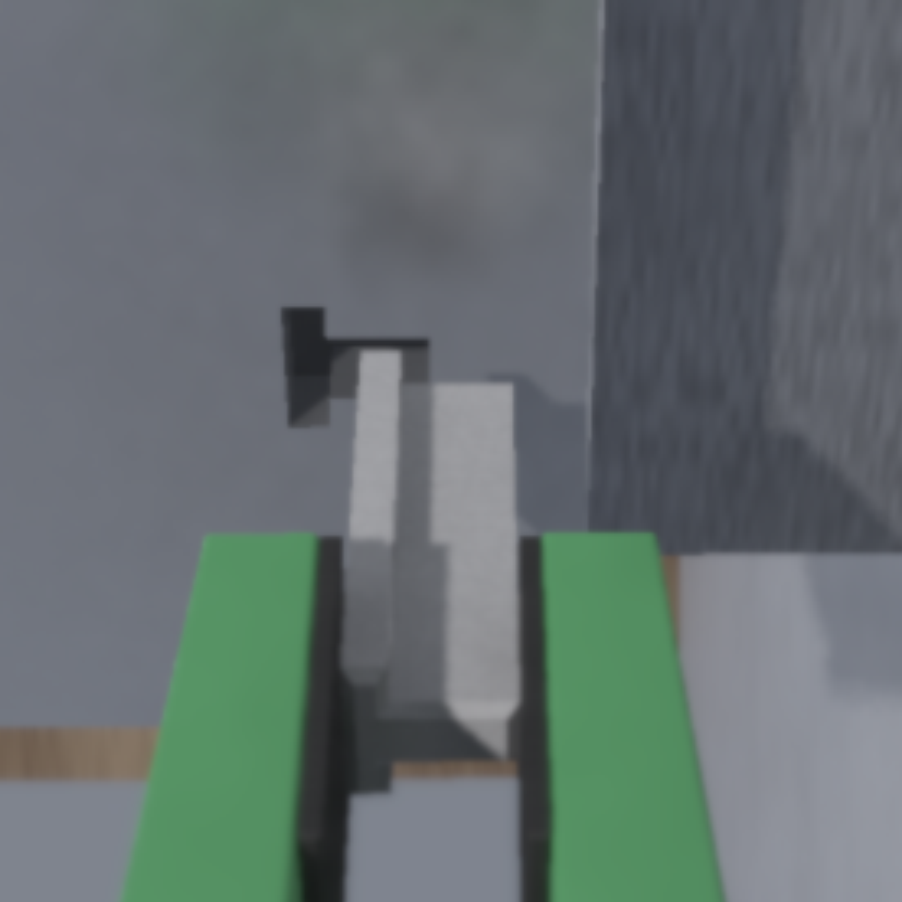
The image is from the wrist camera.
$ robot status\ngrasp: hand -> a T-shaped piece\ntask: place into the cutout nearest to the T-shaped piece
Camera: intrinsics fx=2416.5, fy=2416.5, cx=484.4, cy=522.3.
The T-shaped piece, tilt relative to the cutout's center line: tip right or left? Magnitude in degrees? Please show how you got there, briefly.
Tip at (437,407)
30 mm back along its center line: (432,695)
If it were straight, that would be at (434,695)
The difference has a component of 1.6 px left
At about 16.45 px/mm, that's 1.6 / 16.45 = 0.1 mm
Its rear end leans asin(0.1 / 30) = 0° that way
So: 0°

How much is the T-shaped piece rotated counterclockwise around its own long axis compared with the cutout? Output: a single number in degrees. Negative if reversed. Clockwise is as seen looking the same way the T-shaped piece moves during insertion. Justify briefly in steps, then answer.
Across its tip, its midline runs from (374,407) to (501,406)
Matched to the cutout, that would run from (374,407) to (501,406)
So it's rolled about 0°
So: 0

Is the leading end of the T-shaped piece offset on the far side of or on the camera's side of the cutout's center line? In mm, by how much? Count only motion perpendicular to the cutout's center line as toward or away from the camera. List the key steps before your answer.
Tip at (437,407), cutout at (357,368)
Gap along the axis ≈ 11.5 mm
Pushed straight in, it lands at (439,316)
Its miss has a component of 55.0 px towards the camera
Scale that way ≈ 11.07 px/mm
Offset = 55.0 / 11.07 = 5.0 mm
So: Camera's side, 5.0 mm

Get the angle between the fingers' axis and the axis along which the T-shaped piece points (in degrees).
0°

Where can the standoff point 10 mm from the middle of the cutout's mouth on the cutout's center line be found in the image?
(352,447)

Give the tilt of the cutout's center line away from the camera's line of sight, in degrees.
35°

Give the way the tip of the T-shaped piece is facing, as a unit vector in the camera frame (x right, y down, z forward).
[0.00, -0.62, 0.78]
